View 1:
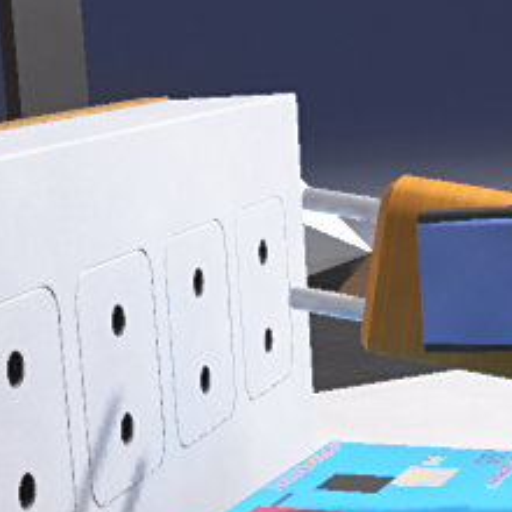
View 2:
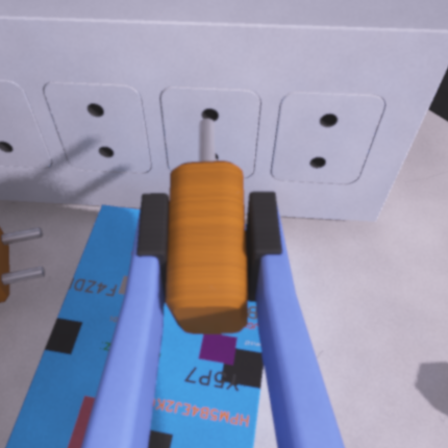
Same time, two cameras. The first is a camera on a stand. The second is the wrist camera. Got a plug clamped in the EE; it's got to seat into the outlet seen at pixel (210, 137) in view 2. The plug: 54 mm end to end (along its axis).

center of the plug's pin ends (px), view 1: (296, 247)
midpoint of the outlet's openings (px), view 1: (202, 331)
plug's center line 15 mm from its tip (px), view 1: (374, 261)
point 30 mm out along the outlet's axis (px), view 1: (353, 331)
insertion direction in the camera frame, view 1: [-0.93, -0.01, 0.37]
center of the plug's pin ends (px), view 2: (209, 142)
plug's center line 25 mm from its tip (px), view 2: (209, 219)
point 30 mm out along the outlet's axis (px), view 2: (202, 204)
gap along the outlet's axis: 19.4 mm
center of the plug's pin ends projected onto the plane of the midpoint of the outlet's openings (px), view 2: (214, 99)
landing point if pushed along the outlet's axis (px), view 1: (198, 249)
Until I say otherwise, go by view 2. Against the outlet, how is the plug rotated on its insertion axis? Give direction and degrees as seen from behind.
Anticlockwise 3°
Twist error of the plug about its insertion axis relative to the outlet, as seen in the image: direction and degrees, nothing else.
counterclockwise 3°
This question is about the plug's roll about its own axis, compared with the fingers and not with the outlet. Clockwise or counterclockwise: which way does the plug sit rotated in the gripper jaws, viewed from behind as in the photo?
Counterclockwise
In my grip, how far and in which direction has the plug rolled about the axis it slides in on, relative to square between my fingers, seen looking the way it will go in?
4° counterclockwise
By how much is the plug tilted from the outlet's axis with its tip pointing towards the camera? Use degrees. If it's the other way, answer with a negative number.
+11
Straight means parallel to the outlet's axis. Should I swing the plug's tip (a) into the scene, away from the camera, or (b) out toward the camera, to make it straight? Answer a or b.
a
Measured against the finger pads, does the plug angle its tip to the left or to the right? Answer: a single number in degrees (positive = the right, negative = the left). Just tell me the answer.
+1
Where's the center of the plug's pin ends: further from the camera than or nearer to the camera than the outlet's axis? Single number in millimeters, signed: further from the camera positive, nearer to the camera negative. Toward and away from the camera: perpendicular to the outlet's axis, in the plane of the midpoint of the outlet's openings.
-15.8
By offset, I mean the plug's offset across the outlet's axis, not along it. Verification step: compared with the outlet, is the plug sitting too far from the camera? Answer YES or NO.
NO
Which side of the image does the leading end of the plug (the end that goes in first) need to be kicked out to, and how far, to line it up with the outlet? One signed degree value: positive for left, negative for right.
-6°
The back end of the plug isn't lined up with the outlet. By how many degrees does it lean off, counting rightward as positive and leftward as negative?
+6°
